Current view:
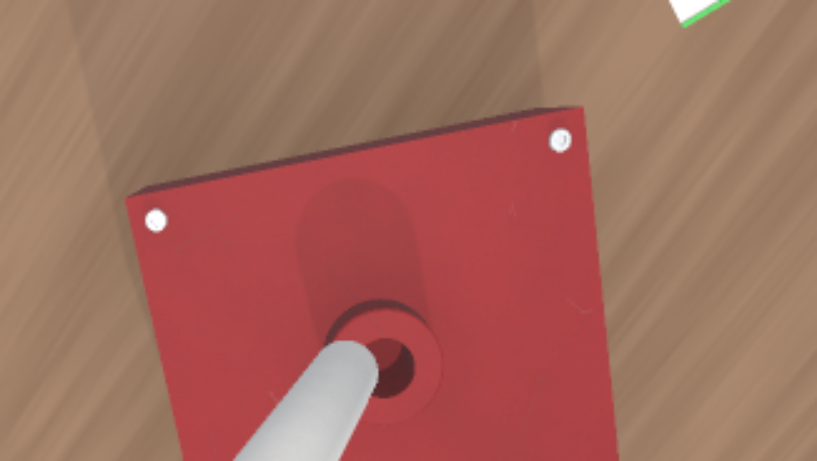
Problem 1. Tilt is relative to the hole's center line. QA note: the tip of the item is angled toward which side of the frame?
Right

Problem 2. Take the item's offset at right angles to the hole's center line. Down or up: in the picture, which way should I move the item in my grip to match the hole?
down

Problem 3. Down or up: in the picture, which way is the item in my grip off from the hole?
up

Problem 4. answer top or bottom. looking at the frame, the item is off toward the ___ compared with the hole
top

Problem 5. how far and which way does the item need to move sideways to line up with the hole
9.2 mm right

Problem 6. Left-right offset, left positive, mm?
9.2 mm

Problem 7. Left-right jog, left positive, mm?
-9.2 mm
